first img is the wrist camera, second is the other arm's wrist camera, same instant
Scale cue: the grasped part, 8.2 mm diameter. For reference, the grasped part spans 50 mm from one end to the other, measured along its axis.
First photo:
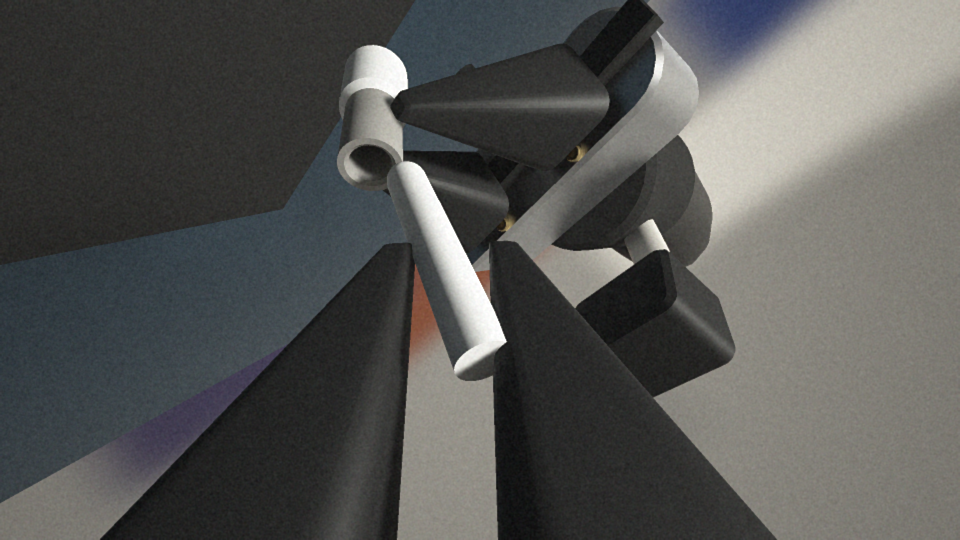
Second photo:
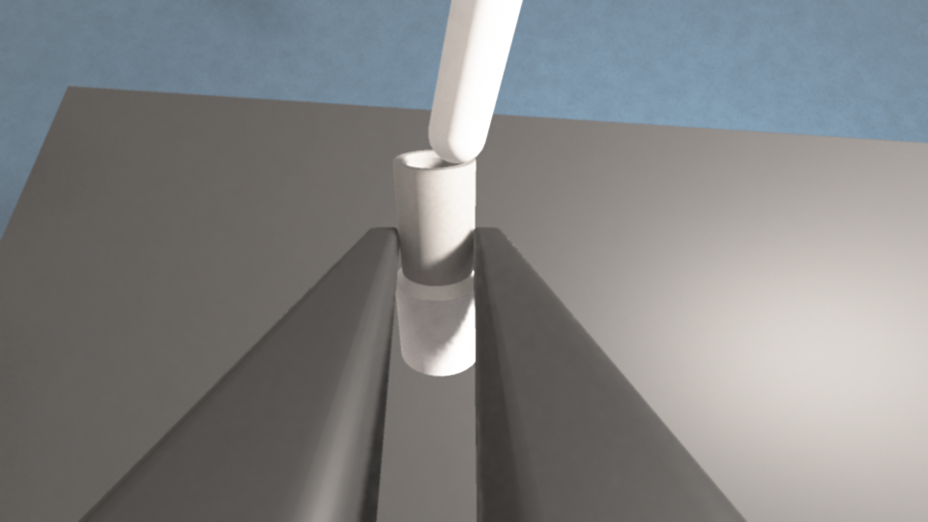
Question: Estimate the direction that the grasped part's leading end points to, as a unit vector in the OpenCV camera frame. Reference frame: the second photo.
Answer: [-0.23, 0.81, 0.55]

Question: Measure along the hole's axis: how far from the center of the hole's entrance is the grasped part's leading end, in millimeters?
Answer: 1 mm

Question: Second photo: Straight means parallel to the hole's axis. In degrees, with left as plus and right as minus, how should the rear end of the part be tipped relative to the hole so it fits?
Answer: +13°

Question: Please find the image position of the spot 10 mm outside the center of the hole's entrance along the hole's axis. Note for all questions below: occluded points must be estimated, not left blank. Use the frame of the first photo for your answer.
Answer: (368, 197)

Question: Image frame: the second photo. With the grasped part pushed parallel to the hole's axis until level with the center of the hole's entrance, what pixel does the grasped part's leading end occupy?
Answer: (451, 169)

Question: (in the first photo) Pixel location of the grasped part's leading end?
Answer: (402, 172)

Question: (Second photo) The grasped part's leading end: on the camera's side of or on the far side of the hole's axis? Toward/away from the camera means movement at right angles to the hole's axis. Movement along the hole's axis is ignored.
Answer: Camera's side

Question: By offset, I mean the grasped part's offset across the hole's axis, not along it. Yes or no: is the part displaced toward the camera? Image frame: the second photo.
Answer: Yes

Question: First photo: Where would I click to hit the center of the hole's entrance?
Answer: (370, 166)

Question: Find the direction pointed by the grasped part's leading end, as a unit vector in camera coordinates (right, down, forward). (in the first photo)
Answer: [-0.34, -0.65, 0.68]

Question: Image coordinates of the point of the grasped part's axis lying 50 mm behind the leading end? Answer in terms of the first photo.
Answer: (483, 359)

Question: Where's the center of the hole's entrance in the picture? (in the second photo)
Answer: (434, 159)

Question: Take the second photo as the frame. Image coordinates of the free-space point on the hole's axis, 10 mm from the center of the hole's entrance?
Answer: (431, 93)

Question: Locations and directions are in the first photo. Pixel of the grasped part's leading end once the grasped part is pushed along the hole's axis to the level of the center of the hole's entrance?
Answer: (402, 168)

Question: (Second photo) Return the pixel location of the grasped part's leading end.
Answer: (451, 160)

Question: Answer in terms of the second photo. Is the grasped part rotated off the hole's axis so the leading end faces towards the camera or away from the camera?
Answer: Away

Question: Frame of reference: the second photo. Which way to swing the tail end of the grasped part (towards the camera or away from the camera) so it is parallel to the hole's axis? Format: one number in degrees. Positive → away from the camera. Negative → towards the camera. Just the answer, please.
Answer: 7
